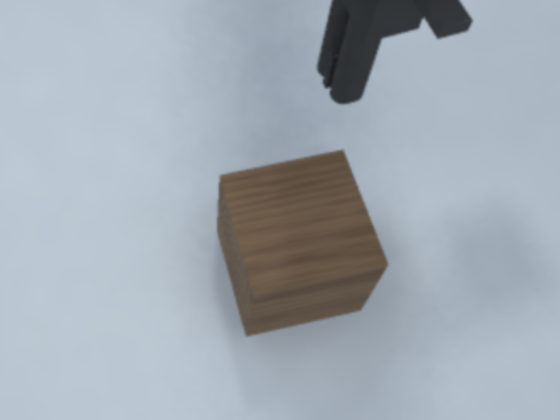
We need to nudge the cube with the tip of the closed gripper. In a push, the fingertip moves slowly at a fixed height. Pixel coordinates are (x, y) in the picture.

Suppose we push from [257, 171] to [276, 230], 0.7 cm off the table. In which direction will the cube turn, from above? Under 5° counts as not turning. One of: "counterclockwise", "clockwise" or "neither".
neither
